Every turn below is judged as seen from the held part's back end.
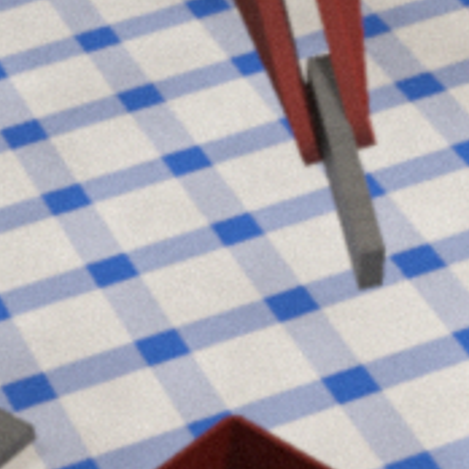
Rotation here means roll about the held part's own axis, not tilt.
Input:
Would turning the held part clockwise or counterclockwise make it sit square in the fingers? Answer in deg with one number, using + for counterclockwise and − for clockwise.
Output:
-15
